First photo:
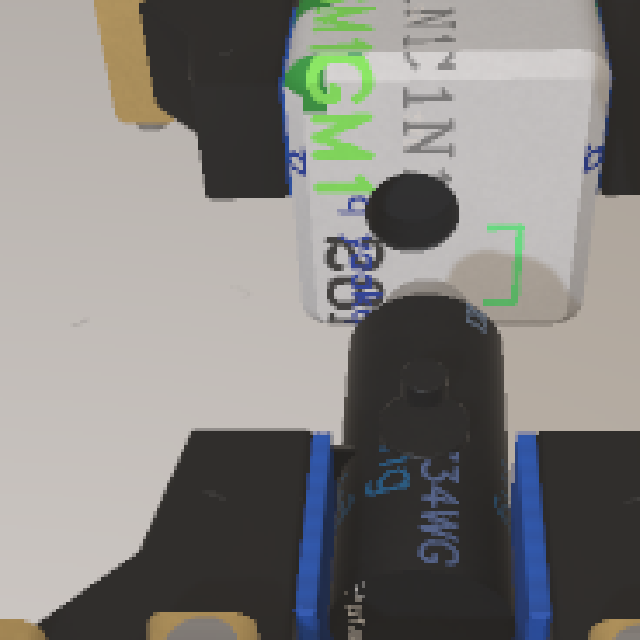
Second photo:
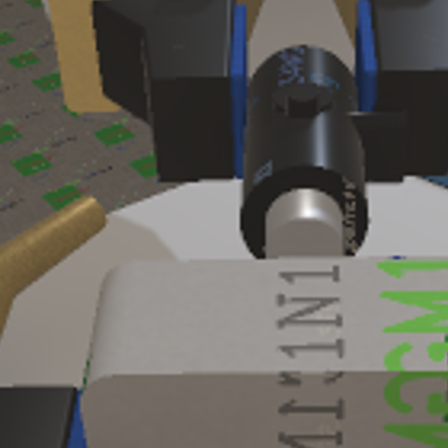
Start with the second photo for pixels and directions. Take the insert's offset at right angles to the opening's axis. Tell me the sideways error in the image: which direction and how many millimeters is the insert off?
Left, 1.5 mm

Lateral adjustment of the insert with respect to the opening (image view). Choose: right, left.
Right

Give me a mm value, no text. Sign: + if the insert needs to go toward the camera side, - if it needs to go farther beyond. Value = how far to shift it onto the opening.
-2.4

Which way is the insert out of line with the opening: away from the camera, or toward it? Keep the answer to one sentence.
It is out of line toward the camera.

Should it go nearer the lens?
No

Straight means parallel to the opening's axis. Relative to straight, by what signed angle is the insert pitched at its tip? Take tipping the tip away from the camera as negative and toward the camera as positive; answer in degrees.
+3°

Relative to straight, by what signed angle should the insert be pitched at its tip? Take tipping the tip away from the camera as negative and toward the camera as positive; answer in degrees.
-3°
